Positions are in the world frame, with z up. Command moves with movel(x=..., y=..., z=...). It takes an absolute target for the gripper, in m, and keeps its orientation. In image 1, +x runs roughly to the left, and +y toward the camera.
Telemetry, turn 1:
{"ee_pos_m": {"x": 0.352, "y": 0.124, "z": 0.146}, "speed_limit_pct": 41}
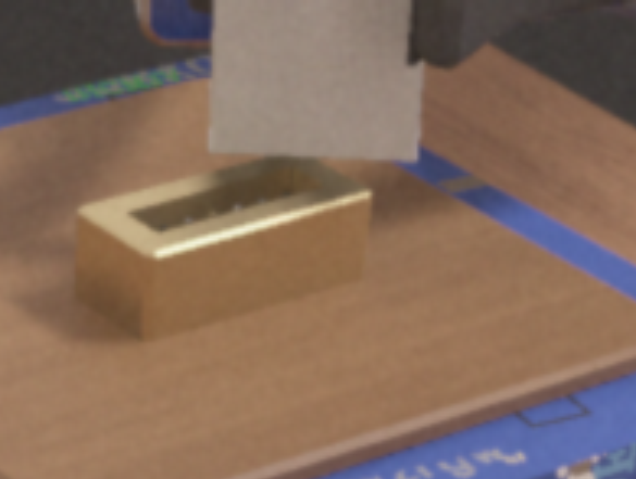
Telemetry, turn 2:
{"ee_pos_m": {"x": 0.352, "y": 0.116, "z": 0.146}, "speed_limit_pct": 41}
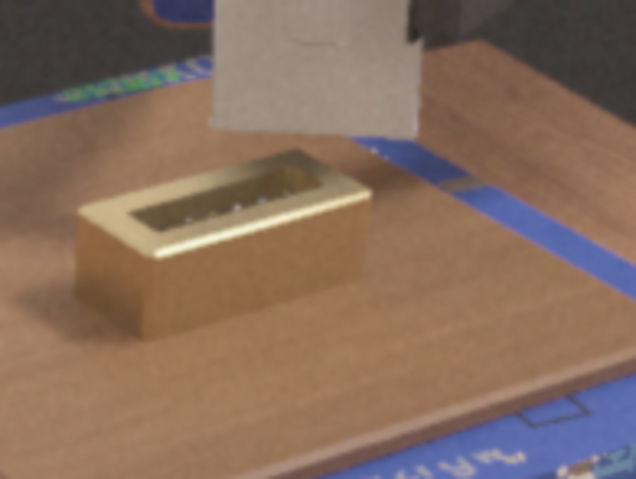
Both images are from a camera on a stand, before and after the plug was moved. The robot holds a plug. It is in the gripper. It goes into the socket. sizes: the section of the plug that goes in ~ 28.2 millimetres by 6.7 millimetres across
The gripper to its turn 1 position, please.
movel(x=0.352, y=0.124, z=0.146)
